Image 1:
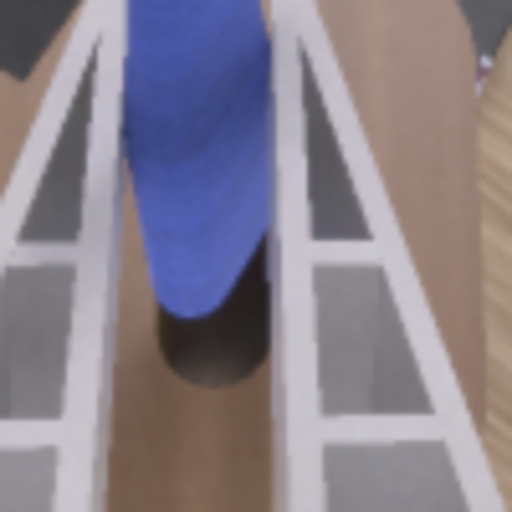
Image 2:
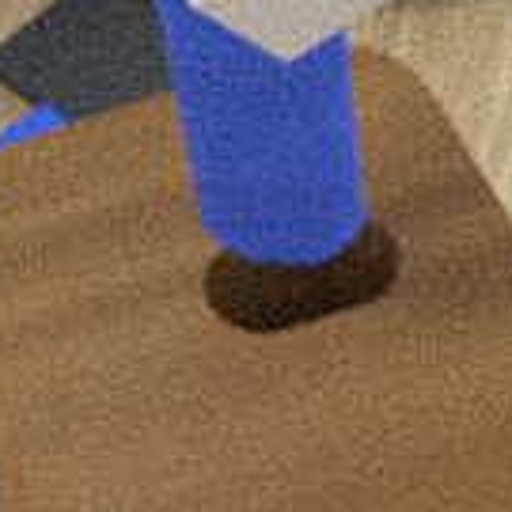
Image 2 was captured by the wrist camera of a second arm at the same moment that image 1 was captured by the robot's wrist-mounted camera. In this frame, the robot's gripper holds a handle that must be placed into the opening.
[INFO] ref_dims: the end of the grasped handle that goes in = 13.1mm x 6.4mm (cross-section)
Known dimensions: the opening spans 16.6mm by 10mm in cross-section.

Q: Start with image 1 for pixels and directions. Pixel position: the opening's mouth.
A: (216, 283)

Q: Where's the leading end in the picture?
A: (214, 254)

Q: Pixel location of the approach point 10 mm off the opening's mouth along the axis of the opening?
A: (213, 265)

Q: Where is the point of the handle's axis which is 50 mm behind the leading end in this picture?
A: (192, 35)

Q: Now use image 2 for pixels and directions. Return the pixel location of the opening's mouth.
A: (301, 272)

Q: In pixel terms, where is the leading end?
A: (284, 243)

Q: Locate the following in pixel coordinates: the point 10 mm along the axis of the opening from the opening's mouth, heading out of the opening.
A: (305, 197)

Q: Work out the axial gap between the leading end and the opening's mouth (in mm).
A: 5 mm

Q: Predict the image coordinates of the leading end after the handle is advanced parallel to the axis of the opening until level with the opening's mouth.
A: (283, 279)

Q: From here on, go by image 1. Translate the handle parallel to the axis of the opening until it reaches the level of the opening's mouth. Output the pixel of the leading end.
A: (216, 263)

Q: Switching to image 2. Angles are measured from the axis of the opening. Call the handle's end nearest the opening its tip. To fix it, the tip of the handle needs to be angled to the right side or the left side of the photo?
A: It needs to be angled to the left side.

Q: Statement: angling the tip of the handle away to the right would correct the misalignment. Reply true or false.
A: false

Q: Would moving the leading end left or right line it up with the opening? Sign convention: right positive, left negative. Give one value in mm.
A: 1

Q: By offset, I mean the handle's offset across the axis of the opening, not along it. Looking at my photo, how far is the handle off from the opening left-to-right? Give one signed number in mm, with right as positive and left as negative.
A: -1 mm

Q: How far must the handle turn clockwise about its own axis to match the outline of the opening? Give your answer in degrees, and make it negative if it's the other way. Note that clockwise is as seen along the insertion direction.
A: -32

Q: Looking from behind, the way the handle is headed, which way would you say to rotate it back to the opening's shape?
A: Counterclockwise.

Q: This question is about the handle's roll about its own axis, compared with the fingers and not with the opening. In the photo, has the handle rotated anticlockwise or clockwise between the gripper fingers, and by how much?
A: It has rotated 32° clockwise between the fingers.

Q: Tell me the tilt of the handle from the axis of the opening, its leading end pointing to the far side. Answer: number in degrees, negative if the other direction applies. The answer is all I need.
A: 3

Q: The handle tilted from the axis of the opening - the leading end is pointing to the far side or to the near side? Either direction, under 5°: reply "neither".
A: neither
